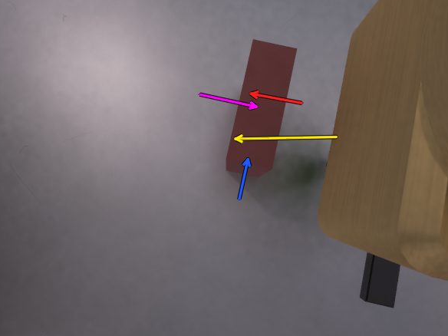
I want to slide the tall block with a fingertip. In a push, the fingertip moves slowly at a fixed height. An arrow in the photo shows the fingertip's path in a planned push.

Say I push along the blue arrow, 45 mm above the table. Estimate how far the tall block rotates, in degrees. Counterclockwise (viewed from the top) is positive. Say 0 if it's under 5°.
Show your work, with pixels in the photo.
The push goes from [239, 198] to [247, 159].
In the photo, it goes mostly up.
The center of mass is at [255, 119]. Projected to the push's height, it's at [257, 113].
The push's line passes through the center of mass.
Pushing up, through the center of mass, slides it with almost no turn.
Answer: 0
